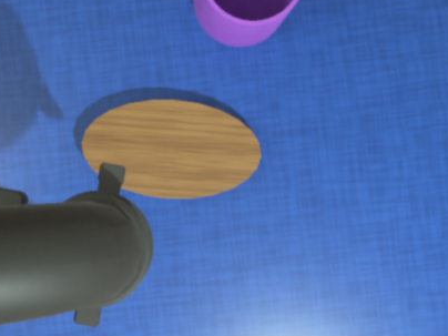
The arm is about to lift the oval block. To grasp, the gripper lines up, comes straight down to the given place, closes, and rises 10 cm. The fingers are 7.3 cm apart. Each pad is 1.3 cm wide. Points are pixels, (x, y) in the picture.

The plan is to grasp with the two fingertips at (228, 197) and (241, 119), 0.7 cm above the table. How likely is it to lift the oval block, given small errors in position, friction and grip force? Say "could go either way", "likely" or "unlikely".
could go either way
